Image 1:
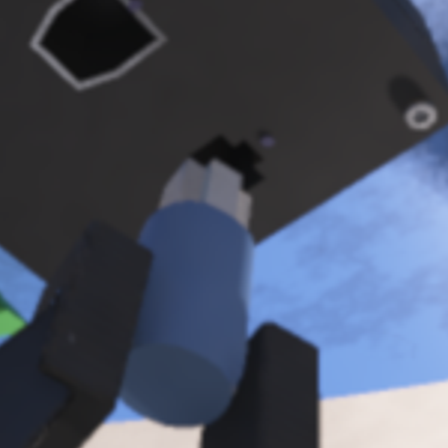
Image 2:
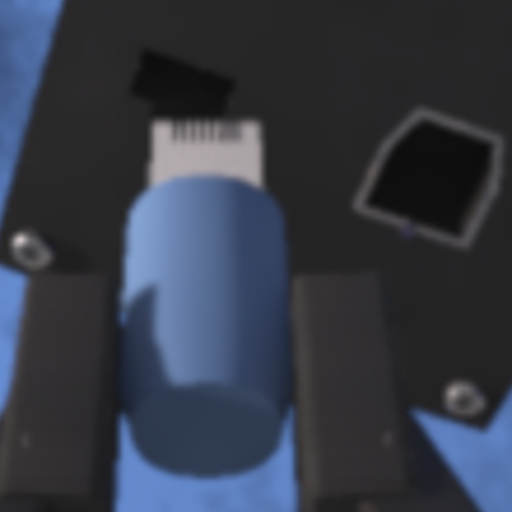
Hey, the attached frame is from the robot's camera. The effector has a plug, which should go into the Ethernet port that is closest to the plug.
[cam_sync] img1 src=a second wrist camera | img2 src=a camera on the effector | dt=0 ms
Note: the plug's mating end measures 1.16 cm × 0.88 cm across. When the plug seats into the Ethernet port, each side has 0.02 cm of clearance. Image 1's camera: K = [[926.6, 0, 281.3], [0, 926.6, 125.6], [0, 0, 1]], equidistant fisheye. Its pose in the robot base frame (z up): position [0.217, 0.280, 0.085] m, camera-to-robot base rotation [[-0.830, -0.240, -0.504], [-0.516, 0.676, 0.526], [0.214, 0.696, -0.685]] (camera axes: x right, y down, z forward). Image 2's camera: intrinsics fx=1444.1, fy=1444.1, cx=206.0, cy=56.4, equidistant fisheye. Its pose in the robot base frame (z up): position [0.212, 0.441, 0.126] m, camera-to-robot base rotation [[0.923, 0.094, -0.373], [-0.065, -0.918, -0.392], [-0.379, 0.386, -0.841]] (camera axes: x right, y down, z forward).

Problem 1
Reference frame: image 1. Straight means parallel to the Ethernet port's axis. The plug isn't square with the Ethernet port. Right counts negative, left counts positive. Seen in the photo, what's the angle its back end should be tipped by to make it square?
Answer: -6°
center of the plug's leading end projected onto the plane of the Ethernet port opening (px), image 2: (220, 98)
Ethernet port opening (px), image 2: (183, 87)
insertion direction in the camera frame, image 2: [0.16, -0.48, 0.86]
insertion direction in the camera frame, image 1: [-0.08, -0.56, 0.82]

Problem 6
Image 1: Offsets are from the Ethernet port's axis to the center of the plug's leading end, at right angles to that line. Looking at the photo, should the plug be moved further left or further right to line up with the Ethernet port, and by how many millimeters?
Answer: Further right, 3 mm

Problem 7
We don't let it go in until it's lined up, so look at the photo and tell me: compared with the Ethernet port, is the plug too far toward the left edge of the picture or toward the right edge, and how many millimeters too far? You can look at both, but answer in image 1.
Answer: Toward the left edge, 3 mm
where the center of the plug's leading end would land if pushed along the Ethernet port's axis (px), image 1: (207, 151)
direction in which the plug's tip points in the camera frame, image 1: [0.03, -0.45, 0.89]
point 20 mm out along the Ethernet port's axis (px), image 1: (231, 248)
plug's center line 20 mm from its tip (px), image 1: (193, 266)
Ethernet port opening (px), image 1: (227, 167)

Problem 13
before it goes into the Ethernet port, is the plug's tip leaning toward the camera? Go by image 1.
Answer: no

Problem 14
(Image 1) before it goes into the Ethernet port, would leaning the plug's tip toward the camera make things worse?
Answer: no
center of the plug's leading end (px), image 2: (206, 145)
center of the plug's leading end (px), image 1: (208, 191)

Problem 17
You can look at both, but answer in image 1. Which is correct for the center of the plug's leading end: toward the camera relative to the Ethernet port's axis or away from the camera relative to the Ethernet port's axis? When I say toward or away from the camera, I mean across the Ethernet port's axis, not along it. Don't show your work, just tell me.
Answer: toward
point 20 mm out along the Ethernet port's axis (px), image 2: (150, 179)
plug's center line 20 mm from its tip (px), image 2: (206, 258)

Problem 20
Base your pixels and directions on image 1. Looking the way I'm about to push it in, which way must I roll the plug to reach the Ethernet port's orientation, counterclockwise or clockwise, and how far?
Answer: Clockwise, 17°.
